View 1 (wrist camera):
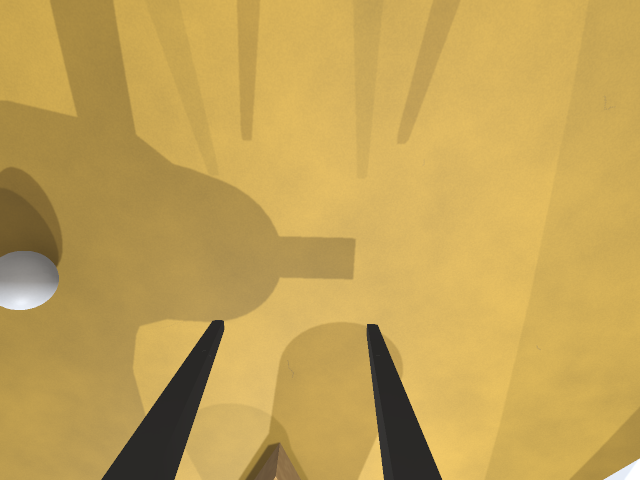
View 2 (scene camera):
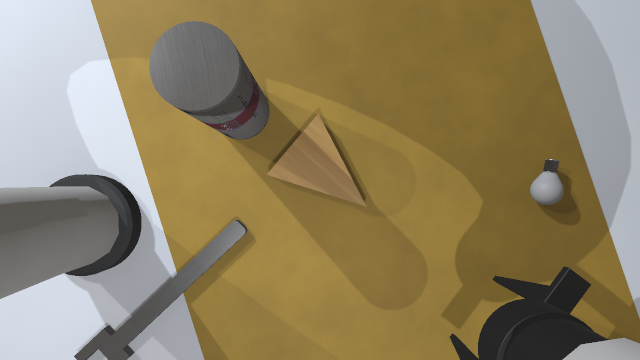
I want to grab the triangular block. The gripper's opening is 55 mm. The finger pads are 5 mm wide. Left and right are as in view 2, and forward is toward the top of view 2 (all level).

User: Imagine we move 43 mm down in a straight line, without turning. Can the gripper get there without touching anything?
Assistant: No
